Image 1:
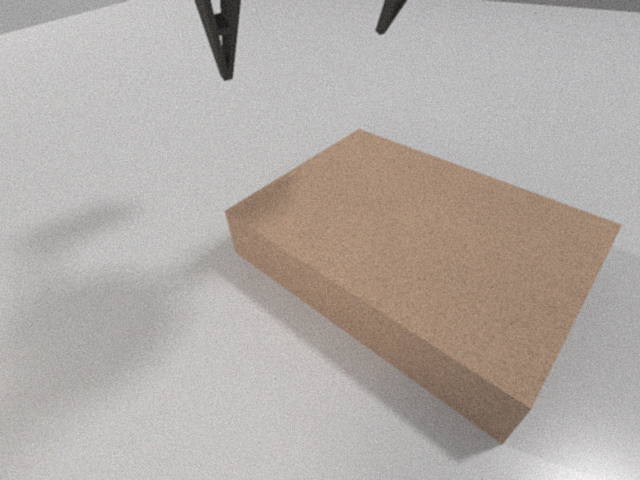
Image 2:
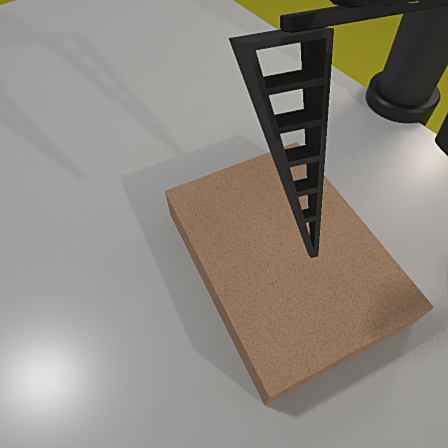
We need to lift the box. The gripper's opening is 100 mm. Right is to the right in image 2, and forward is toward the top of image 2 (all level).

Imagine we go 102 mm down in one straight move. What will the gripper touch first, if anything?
The box
